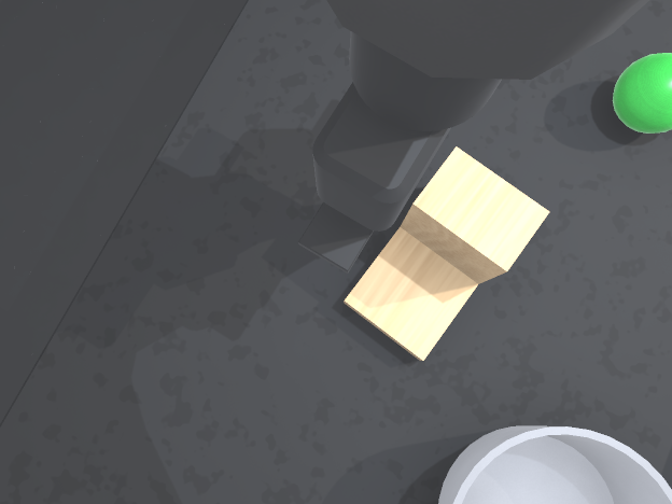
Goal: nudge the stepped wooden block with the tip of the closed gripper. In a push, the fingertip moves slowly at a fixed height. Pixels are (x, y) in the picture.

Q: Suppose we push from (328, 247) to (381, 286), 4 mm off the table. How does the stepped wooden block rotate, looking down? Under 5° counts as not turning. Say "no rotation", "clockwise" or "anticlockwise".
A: anticlockwise
